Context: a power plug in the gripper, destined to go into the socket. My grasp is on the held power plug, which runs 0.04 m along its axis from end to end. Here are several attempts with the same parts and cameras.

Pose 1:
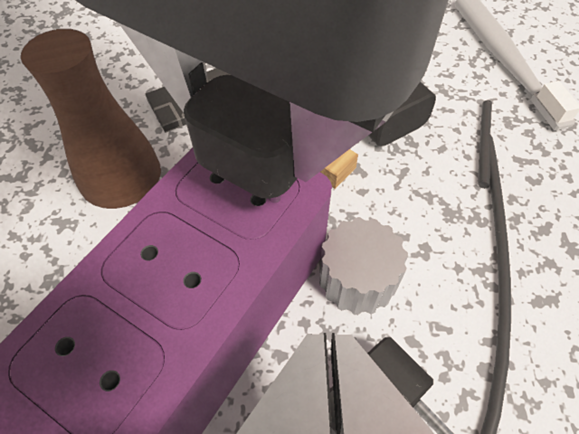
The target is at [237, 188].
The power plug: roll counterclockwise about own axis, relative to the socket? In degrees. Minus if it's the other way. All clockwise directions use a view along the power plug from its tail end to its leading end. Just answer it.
-0.4
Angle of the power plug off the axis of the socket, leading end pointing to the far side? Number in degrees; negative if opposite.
0.0
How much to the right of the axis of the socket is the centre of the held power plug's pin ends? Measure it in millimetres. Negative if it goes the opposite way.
6.2
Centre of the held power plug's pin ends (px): [254, 187]
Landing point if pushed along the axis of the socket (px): [254, 187]

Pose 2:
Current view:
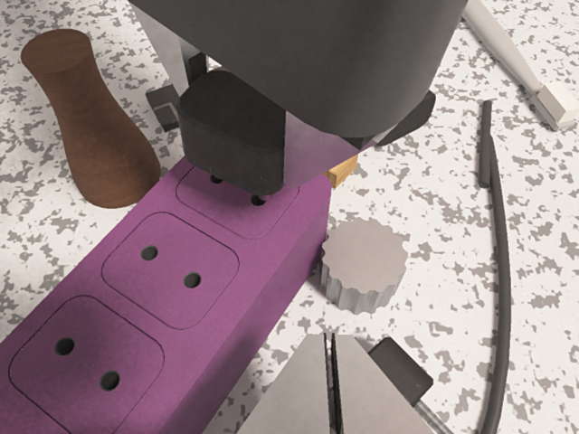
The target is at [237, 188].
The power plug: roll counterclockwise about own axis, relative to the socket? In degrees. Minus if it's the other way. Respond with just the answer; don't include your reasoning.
5.2
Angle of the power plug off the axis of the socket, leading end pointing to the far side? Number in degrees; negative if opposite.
1.1
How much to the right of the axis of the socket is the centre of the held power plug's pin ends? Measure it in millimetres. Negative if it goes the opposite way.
1.7
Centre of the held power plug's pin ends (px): [241, 185]
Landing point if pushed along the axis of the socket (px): [242, 190]

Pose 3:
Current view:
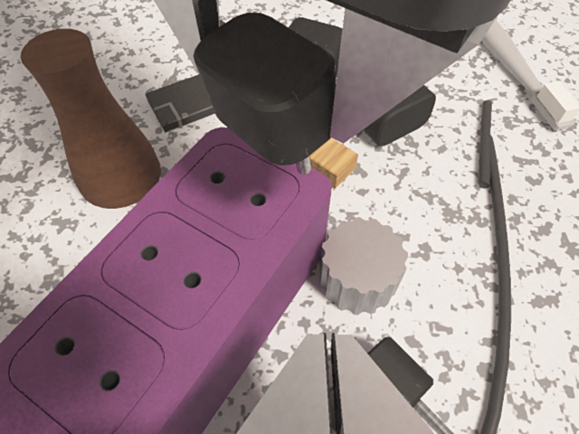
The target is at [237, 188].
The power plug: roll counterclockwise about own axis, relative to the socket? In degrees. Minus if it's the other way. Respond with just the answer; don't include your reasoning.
-15.5
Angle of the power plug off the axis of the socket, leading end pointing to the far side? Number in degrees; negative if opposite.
0.3
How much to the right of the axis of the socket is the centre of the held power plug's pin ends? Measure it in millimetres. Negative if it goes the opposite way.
17.3
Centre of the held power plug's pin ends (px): [284, 153]
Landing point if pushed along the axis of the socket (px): [285, 199]

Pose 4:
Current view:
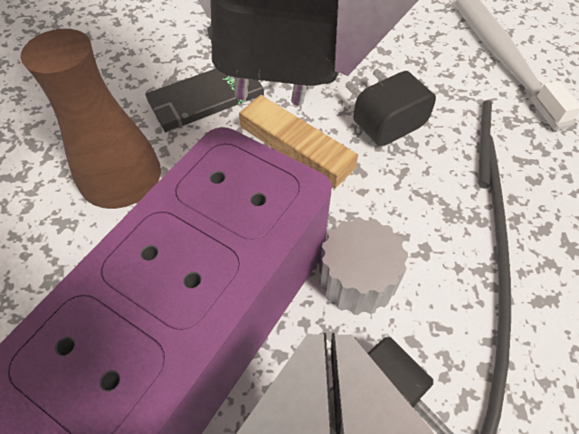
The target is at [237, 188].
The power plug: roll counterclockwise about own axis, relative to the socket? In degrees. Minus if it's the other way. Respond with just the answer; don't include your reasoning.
31.8
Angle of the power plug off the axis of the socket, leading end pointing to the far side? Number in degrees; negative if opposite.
-0.4
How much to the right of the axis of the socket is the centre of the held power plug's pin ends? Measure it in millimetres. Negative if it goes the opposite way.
14.5
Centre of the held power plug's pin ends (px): [269, 99]
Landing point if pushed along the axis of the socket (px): [272, 159]

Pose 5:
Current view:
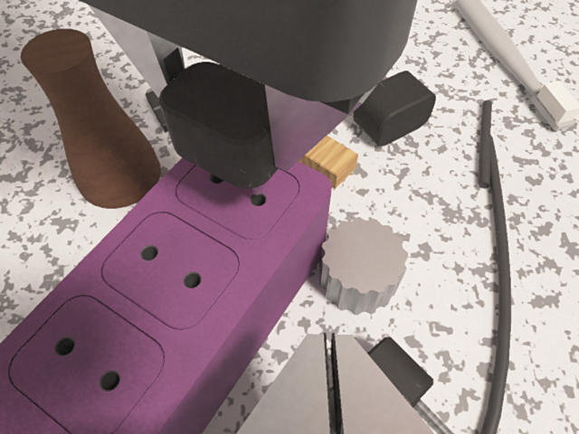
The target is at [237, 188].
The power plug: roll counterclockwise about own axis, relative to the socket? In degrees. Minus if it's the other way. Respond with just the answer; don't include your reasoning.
0.0
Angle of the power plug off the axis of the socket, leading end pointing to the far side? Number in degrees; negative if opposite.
0.0
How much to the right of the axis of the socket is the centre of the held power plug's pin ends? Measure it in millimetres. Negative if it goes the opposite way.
0.0
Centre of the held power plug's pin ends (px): [236, 179]
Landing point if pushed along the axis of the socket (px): [237, 188]

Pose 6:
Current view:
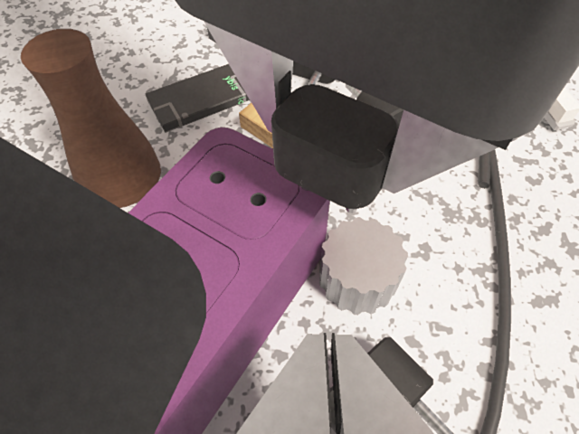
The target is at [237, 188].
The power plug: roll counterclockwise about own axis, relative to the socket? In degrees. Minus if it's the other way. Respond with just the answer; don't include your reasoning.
0.0
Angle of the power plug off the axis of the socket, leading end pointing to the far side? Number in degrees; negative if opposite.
-0.7
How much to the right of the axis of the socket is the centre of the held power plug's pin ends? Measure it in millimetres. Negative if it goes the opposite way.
33.9
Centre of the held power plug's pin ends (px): [328, 197]
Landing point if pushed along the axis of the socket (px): [328, 198]

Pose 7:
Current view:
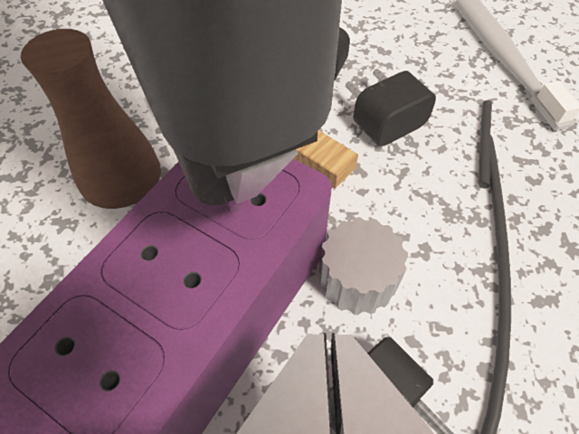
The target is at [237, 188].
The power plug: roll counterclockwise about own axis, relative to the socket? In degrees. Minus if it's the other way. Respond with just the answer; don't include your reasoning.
-31.6
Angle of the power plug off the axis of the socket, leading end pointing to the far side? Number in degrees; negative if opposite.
0.0
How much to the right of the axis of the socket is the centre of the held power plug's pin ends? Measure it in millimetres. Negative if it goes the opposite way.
-5.1
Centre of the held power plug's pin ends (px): [223, 189]
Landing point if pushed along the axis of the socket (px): [223, 189]

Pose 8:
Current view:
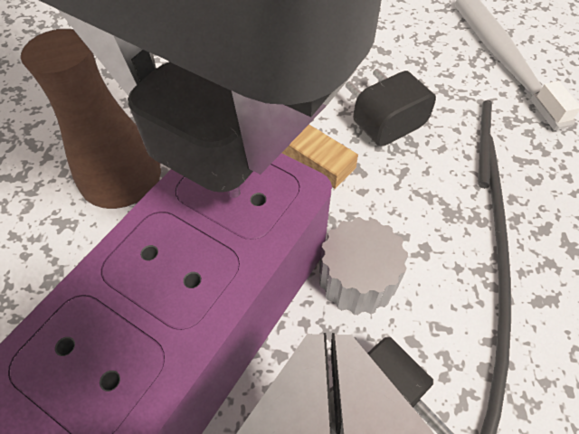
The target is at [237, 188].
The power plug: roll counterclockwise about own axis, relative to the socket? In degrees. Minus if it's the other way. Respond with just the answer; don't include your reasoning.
0.0
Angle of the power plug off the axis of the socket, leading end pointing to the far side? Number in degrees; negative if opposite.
0.0
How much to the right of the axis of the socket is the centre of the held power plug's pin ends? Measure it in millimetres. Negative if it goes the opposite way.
-8.3
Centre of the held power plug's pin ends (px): [212, 181]
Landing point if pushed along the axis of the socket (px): [216, 195]
